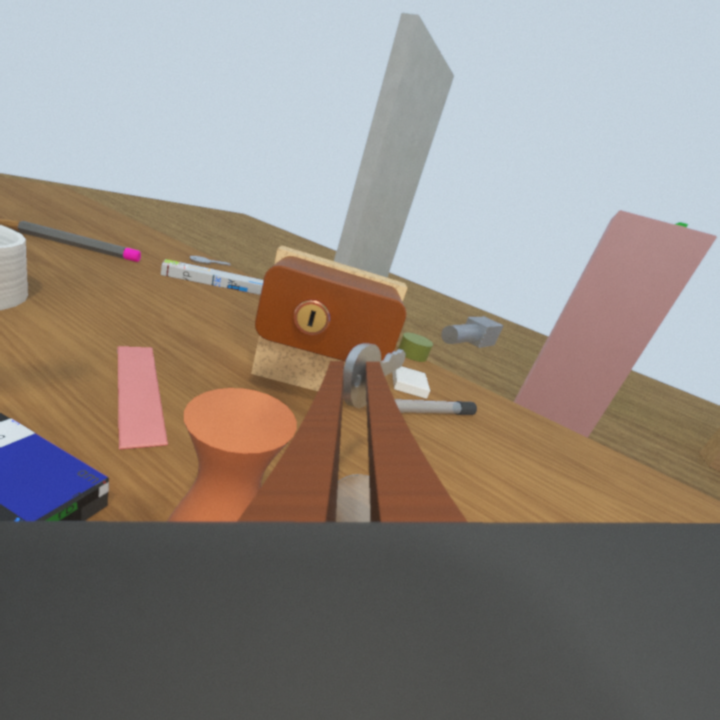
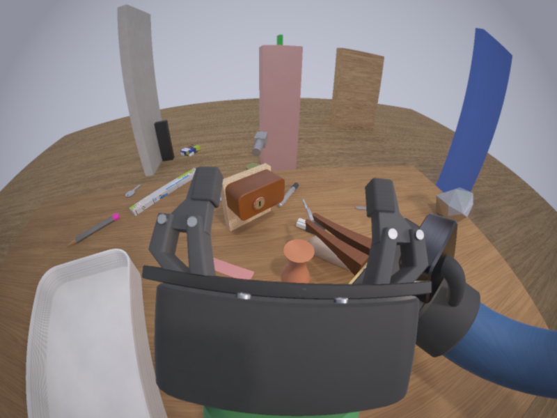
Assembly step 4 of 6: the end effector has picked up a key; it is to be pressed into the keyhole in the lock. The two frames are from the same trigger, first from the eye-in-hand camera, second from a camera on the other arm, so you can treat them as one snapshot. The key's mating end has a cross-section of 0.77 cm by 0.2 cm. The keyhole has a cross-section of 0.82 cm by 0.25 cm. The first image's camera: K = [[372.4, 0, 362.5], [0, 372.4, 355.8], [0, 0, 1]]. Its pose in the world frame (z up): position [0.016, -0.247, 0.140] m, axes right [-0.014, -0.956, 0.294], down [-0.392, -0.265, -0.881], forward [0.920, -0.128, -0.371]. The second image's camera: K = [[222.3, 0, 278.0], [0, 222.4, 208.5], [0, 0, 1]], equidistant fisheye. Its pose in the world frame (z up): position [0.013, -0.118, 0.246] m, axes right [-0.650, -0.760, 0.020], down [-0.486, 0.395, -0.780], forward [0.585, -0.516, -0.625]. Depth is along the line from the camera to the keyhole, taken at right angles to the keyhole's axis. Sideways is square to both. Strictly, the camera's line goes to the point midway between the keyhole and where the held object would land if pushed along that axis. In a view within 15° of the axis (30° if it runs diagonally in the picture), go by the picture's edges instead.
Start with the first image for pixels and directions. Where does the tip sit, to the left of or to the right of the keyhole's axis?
right

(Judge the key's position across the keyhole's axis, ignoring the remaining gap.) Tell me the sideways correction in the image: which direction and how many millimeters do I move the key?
Left, 40.4 mm

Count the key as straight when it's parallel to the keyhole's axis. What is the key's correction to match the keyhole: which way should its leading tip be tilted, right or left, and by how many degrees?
Left, 30 degrees

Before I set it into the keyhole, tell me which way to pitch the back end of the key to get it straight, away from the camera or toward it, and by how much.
Away from the camera by 9°

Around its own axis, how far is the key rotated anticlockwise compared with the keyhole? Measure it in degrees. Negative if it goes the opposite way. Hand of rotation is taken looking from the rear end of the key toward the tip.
16

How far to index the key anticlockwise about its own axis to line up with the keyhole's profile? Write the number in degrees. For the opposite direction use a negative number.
-16

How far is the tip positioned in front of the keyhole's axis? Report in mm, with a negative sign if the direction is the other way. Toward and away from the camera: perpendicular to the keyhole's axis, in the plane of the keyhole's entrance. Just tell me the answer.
-4.3

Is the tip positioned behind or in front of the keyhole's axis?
behind

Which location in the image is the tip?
(402, 355)

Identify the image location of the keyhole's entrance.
(311, 318)

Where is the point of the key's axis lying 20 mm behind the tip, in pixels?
(381, 366)

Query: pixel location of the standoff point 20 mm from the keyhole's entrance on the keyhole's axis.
(306, 332)

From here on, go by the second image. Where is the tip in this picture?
(303, 199)

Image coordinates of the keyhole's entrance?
(259, 203)

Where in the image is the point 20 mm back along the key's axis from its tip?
(307, 210)

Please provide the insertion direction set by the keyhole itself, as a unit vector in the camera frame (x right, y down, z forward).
[-0.65, -0.49, 0.58]

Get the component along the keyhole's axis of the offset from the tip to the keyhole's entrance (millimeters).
32.8

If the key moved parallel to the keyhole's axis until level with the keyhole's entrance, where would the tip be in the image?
(284, 187)

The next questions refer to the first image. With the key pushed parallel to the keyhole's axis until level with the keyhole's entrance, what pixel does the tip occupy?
(395, 329)

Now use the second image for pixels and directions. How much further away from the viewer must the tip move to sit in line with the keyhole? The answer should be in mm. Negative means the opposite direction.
-22.1

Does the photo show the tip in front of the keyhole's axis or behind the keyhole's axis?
behind

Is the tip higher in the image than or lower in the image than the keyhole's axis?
higher

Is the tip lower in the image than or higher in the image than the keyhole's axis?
higher
